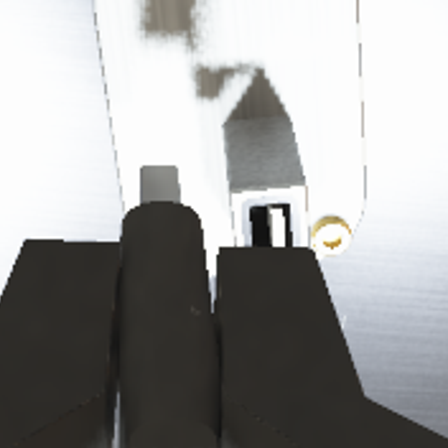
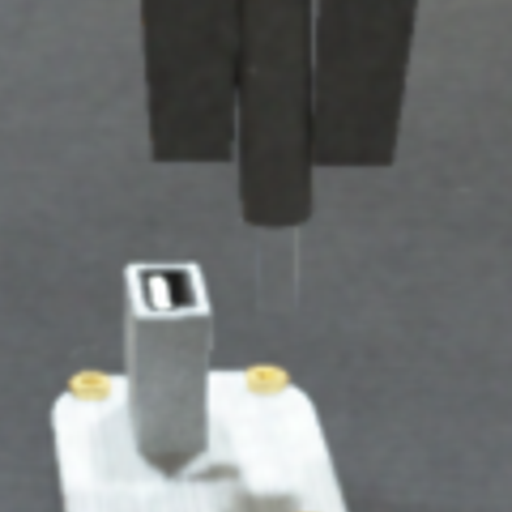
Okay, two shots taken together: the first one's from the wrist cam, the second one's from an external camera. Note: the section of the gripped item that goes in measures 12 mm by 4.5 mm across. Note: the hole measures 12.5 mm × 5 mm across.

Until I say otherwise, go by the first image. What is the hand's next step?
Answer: Roll the gripped item 8.1° anticlockwise, as seen from its rear end. Move the gripped item 13 mm to the right and 8 mm further from the camera. Then slide it straight in.
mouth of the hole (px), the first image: (272, 247)
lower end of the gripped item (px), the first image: (158, 210)
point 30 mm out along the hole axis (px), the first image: (297, 404)
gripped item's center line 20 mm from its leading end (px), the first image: (162, 306)
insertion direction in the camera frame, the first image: [-0.03, -0.43, 0.90]
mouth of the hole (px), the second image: (167, 288)
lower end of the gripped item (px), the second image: (278, 293)
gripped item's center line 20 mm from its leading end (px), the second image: (276, 144)
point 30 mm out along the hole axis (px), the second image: (168, 66)
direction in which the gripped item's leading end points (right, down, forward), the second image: [0.08, 0.90, 0.43]
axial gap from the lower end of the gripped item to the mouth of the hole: 2 mm
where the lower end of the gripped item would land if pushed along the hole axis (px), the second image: (277, 309)
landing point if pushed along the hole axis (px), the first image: (158, 201)
